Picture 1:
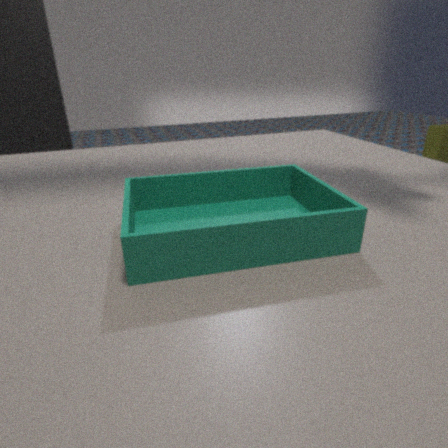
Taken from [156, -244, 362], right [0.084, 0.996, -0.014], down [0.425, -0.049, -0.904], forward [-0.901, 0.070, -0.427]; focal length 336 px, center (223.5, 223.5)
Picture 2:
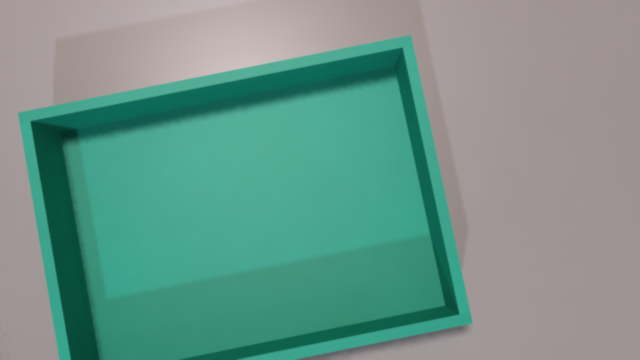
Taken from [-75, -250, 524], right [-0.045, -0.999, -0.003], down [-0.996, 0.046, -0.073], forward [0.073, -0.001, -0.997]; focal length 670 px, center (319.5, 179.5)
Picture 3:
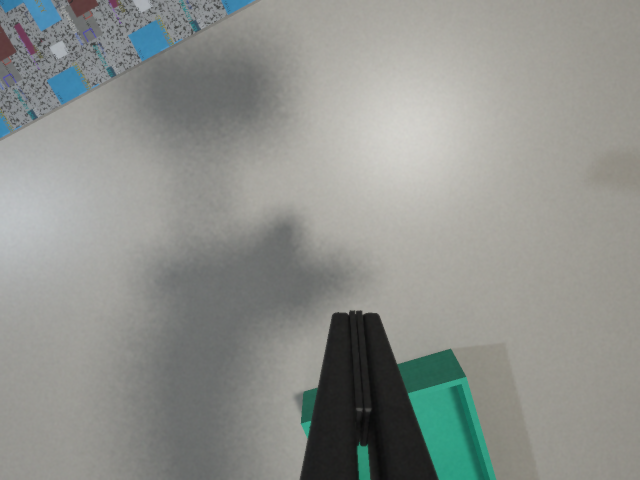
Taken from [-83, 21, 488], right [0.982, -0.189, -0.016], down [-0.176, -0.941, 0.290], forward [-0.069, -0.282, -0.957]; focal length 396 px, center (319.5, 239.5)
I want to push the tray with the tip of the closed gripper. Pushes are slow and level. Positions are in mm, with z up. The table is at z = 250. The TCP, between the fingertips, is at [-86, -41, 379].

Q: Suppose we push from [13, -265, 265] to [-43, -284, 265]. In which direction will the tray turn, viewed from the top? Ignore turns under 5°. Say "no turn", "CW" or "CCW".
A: CW
